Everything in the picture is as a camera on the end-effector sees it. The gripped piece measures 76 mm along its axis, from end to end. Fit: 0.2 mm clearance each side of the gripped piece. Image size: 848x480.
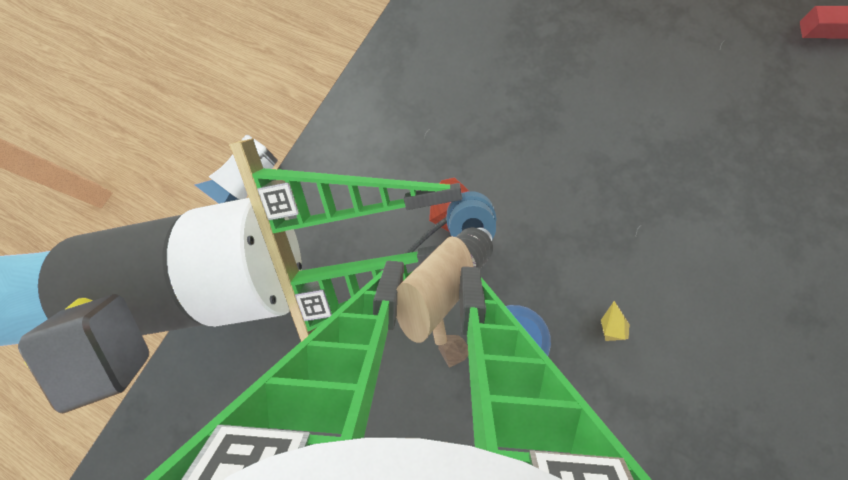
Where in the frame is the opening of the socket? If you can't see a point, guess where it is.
(472, 228)

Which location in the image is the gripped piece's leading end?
(481, 238)

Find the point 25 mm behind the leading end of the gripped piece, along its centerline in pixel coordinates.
(463, 257)

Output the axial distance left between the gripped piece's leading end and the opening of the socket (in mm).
10.2

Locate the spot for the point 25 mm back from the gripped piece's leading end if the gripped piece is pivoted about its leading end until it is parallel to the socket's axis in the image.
(485, 259)

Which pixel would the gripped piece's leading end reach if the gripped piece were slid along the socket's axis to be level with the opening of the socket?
(479, 231)

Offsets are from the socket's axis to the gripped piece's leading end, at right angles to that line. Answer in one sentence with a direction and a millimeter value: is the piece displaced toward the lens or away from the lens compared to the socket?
It is displaced 2.2 mm away from the lens.

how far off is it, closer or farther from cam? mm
farther, 2.2 mm

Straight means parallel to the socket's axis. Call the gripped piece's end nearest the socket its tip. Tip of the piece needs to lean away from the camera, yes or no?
No

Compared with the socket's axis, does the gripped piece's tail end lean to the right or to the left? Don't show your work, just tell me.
Left

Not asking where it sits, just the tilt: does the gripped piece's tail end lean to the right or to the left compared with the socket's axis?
Left

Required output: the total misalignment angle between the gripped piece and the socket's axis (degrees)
22
